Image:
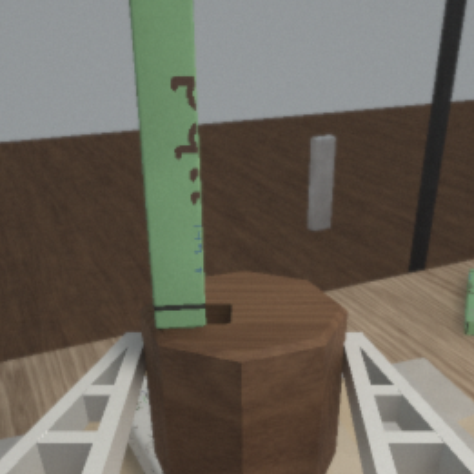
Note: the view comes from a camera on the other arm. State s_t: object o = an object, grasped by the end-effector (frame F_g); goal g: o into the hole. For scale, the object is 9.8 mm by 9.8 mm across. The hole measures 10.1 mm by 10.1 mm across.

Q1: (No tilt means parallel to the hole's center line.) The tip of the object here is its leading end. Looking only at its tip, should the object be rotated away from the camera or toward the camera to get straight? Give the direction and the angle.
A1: Away from the camera, 3.2°

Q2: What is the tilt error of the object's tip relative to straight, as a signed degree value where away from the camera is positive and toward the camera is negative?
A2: -3.2°

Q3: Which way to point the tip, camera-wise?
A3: Away from the camera.

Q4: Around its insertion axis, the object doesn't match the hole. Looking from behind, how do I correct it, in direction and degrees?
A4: Clockwise by 7.9°

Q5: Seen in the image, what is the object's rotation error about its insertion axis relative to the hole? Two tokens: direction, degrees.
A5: anticlockwise 7.9

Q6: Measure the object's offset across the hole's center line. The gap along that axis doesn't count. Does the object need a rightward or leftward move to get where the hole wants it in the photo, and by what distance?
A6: Rightward, 5.5 mm

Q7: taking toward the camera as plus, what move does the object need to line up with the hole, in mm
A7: -4.0 mm
